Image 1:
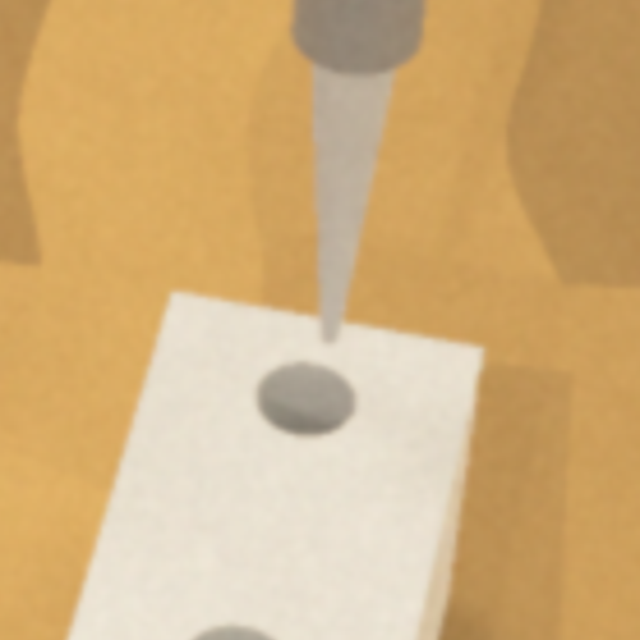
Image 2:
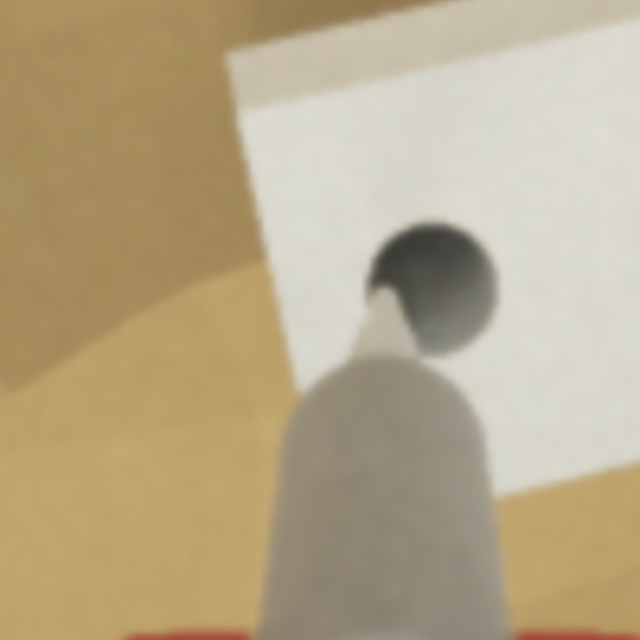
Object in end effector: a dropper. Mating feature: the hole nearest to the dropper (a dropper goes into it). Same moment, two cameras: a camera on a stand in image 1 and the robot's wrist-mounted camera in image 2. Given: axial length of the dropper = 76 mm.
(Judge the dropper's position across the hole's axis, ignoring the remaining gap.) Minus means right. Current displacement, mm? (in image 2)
3.6 mm
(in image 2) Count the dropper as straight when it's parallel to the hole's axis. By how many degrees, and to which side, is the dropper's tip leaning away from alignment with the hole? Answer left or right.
4 degrees, right
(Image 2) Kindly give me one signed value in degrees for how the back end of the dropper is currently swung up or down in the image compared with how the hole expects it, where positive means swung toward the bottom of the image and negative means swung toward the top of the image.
+2°
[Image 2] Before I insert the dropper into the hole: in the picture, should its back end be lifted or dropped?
Lifted
